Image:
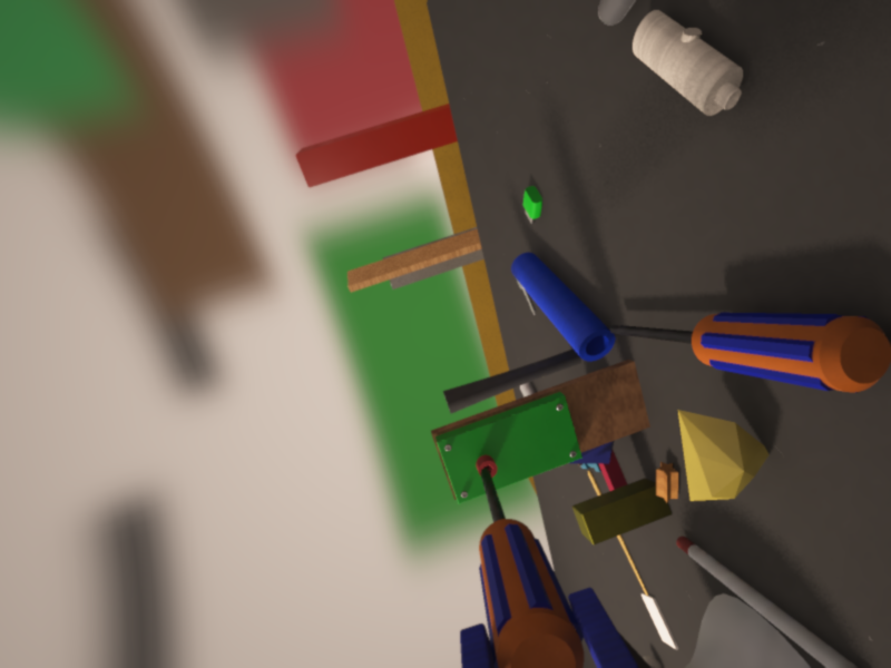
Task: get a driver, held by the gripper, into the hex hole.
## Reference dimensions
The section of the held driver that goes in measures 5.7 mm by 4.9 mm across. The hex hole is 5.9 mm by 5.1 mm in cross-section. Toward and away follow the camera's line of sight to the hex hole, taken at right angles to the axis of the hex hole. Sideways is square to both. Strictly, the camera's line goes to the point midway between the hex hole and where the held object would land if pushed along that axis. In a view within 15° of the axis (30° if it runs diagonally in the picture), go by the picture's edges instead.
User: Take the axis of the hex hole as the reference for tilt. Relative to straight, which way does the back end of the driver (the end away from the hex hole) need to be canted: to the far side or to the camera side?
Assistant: Far side

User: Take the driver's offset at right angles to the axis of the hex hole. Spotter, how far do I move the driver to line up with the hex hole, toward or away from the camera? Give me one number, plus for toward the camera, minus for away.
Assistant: -3.8 mm

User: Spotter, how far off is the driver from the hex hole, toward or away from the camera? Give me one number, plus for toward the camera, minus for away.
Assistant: +3.8 mm

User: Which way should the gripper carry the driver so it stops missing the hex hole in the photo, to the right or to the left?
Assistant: It should carry it to the right.

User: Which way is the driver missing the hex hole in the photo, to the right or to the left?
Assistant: It's missing it to the left.

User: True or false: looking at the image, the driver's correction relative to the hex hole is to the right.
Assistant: True

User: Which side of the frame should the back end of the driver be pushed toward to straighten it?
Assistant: Right

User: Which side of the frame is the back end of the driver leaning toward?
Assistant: Left
